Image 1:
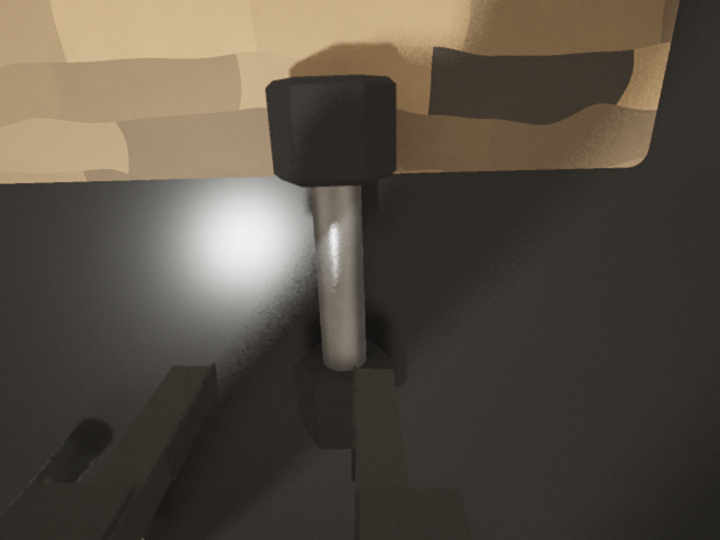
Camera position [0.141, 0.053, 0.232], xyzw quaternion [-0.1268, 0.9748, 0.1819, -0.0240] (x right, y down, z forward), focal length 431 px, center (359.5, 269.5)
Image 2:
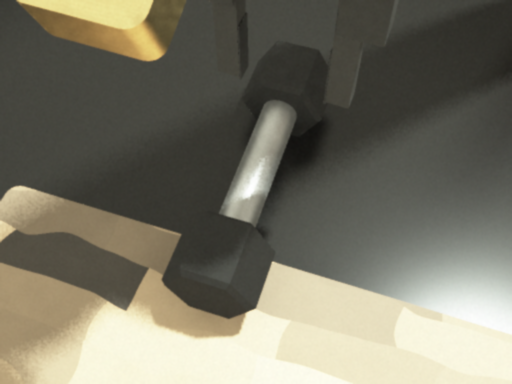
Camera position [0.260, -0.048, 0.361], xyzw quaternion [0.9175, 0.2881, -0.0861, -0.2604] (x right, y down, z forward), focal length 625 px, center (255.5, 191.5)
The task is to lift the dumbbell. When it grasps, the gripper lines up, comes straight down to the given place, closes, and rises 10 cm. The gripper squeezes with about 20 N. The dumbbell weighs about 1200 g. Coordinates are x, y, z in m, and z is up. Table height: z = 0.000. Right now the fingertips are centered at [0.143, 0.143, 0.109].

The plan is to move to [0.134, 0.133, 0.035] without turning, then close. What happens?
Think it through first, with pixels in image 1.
Open fingertips: [284, 275] and [377, 277]
Their height above the table: 0.035 m
Way in: clear.
The fingers overlap it by 0.002 m from their tips.
They meet a corner or a slope.
That's too steep for friction to hold.
Answer: It slips out of the fingers as they lift.

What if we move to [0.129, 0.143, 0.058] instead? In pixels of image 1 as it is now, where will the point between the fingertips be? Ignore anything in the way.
[332, 317]

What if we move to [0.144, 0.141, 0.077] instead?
[296, 325]

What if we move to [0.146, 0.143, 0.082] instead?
[288, 334]

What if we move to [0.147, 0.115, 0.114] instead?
[287, 308]

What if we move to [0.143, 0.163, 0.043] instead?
[298, 331]

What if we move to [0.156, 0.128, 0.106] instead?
[256, 324]

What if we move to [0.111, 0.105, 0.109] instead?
[409, 299]
